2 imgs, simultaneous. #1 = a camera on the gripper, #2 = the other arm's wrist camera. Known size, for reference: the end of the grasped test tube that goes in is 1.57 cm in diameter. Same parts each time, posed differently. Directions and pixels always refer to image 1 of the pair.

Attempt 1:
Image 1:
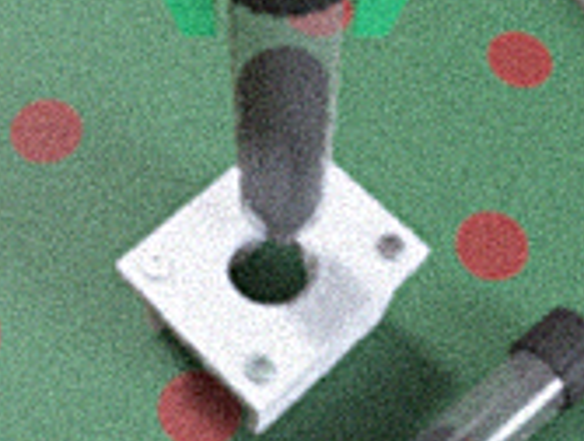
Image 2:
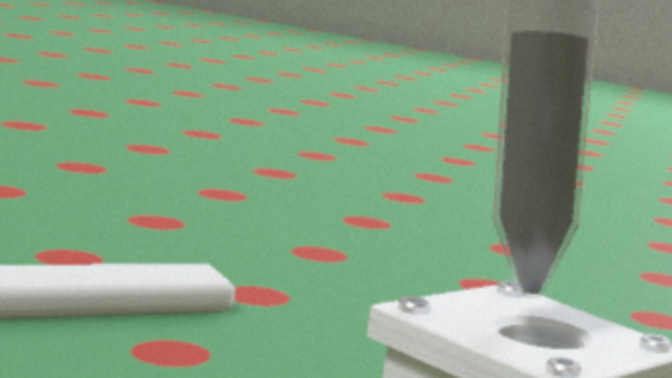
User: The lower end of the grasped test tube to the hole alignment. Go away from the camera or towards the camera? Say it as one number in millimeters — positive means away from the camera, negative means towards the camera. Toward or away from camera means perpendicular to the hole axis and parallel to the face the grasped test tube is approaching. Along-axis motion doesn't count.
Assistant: -3
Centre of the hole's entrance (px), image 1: (268, 263)
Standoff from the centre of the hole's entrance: 6 mm

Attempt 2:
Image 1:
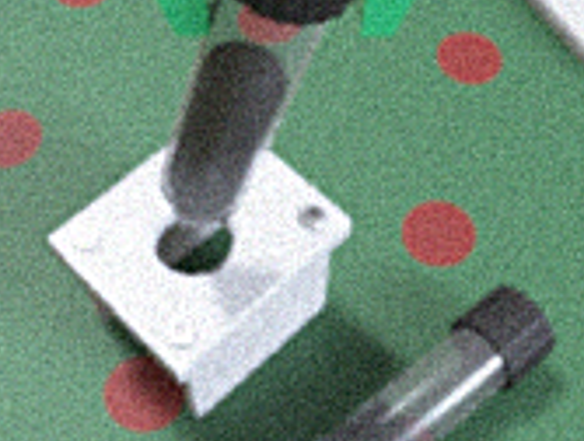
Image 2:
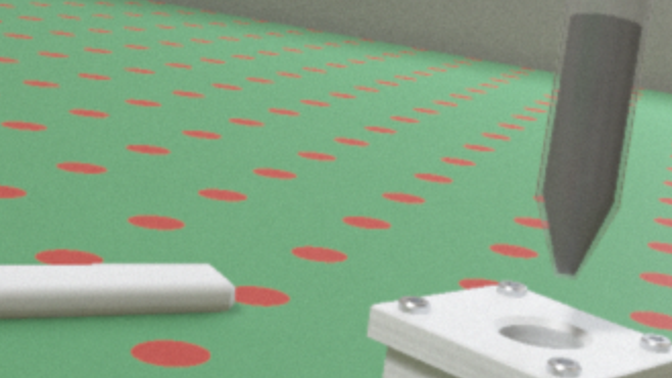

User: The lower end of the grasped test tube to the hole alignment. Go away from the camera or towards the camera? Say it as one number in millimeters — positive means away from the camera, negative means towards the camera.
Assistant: 2
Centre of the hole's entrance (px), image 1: (192, 235)
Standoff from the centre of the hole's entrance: 11 mm

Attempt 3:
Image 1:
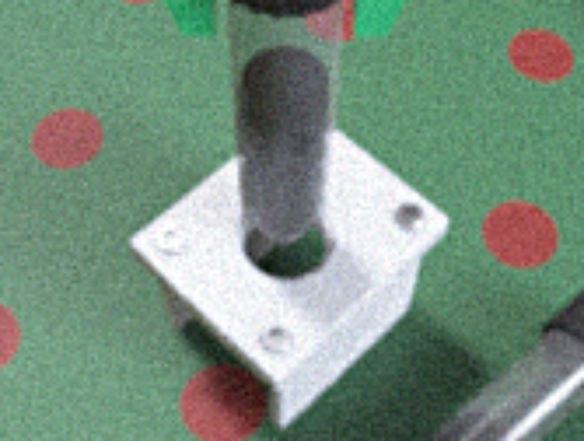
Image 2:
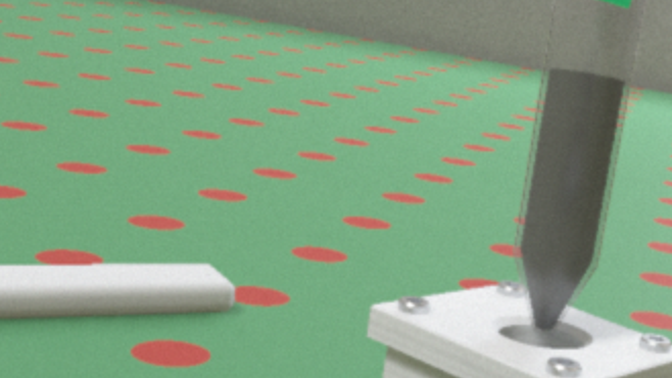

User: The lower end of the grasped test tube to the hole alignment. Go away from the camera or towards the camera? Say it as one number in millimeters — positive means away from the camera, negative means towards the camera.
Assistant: 0
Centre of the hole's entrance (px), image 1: (284, 236)
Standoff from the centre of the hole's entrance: 0 mm
